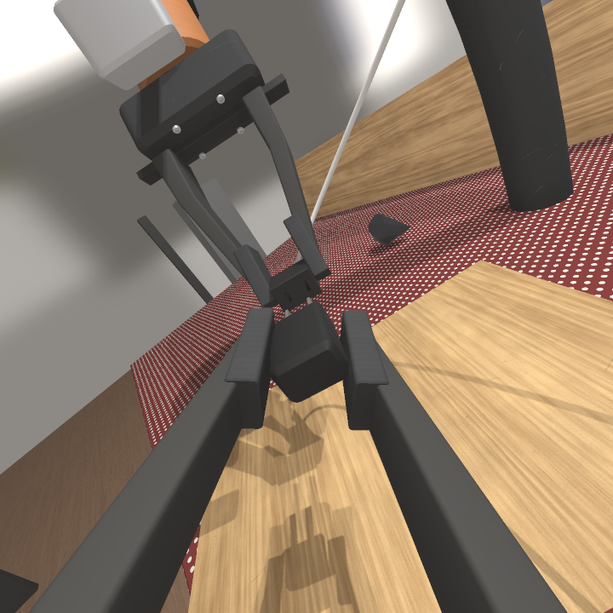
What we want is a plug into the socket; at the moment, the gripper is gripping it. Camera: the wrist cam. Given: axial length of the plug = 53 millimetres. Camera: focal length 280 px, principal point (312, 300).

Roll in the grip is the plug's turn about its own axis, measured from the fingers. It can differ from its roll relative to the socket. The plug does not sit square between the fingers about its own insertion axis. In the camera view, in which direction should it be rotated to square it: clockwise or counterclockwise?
Clockwise
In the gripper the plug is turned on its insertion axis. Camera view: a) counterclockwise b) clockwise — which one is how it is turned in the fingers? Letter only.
a
